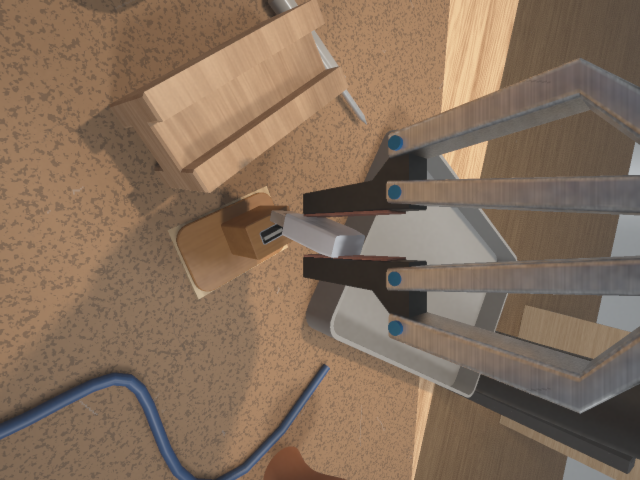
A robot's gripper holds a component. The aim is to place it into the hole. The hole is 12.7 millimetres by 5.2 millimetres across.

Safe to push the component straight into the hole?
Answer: Not yet. Tilt the component's back end 15° toward the top of the picture and 7° toward the viewer, pivoting on its tip. Twist it 25° anticlockwise, as seen from its back end. Shift the component 7 mm toward the bottom of the picture and 2 mm toward the viewer. Then guide it straight in.

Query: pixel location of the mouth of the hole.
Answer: x=273, y=232

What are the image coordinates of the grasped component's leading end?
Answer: x=281, y=215

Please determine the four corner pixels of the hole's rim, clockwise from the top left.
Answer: x=260, y=233, x=283, y=220, x=287, y=231, x=264, y=244

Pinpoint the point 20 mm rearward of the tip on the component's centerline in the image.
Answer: x=313, y=230

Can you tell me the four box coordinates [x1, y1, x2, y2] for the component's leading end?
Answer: [269, 210, 293, 220]

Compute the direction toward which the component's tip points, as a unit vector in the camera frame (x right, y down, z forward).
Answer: [-0.70, -0.32, 0.64]

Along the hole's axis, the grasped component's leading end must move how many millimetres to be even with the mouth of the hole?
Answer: 2 mm

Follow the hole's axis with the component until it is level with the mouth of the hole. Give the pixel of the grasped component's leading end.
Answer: x=278, y=215

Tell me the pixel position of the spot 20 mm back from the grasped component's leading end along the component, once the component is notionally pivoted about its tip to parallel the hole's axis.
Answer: x=311, y=216

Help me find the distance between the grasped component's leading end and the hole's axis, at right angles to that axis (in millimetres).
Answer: 7
